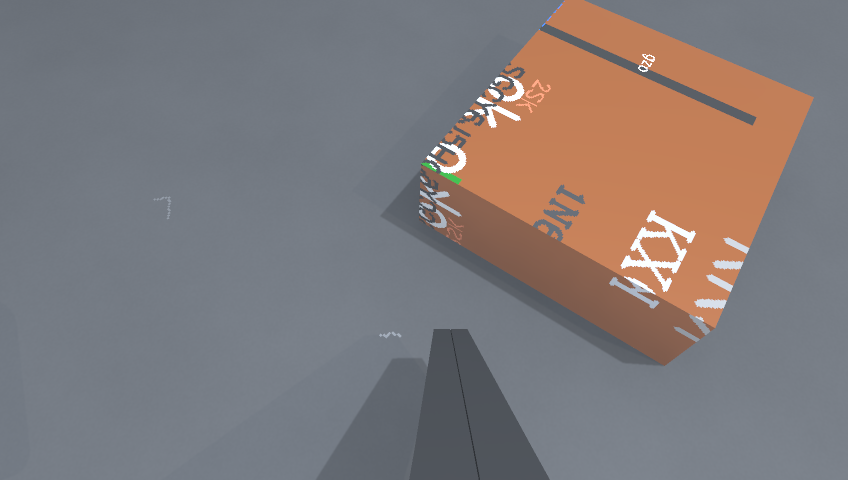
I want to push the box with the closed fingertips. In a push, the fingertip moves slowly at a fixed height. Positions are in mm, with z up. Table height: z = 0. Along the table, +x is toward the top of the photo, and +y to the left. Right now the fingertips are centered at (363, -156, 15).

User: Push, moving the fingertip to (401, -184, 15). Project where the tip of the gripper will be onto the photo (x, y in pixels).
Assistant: (551, 218)

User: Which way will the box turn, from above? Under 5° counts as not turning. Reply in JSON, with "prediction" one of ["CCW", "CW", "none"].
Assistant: {"prediction": "none"}
